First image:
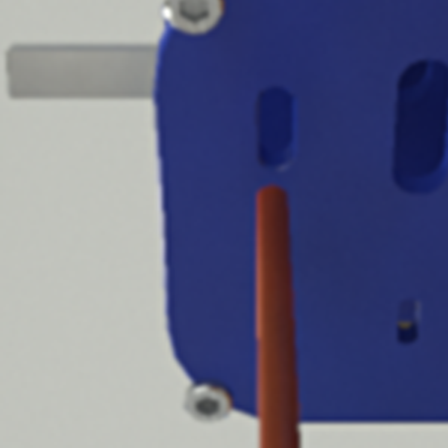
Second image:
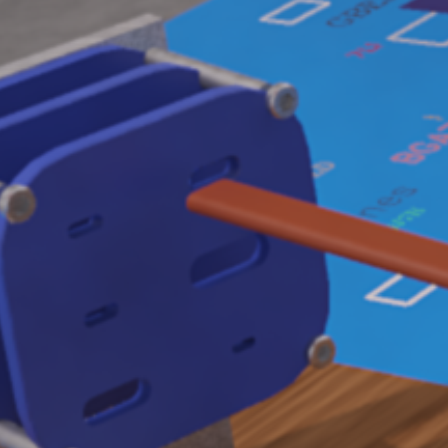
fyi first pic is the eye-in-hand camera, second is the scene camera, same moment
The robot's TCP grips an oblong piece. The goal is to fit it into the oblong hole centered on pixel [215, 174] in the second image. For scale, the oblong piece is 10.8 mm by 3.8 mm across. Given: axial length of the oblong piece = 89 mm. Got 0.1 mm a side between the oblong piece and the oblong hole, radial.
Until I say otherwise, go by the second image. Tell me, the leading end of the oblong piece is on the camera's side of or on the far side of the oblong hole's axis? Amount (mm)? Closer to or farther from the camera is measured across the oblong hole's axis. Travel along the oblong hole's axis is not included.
camera's side, 6.8 mm
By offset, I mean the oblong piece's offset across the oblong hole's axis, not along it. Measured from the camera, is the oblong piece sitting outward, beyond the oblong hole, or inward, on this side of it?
Inward
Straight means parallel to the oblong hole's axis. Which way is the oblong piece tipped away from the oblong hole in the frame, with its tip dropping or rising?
dropping
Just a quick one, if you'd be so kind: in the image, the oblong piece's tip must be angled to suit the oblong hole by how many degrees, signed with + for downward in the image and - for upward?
-3°
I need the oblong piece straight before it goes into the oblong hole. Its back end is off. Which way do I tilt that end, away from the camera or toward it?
Toward the camera.
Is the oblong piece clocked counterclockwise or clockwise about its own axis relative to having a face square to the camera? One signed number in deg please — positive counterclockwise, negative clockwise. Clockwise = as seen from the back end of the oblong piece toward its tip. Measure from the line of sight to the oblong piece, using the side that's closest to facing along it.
33
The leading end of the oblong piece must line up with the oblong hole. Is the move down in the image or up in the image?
up
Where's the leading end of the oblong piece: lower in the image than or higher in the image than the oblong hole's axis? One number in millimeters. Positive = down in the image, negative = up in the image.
4.2
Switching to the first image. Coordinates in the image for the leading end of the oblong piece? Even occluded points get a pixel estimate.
(272, 225)
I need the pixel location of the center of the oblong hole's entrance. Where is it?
(276, 129)
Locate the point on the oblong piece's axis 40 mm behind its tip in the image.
(278, 428)
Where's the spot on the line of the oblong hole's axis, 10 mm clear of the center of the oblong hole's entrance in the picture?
(277, 173)
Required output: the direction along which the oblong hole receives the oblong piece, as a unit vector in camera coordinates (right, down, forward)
[0.00, -0.62, 0.79]
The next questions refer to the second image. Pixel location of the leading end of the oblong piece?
(208, 195)
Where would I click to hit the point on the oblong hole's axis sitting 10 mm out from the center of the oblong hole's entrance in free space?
(247, 185)
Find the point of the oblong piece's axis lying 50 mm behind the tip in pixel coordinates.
(396, 251)
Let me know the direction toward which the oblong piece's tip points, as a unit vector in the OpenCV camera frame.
[-0.71, -0.21, 0.67]
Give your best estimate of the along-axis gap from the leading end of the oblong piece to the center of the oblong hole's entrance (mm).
8.9 mm
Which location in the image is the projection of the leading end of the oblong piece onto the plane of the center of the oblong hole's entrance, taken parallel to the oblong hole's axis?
(181, 185)
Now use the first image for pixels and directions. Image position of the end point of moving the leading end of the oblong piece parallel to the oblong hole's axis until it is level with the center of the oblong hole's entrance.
(271, 185)
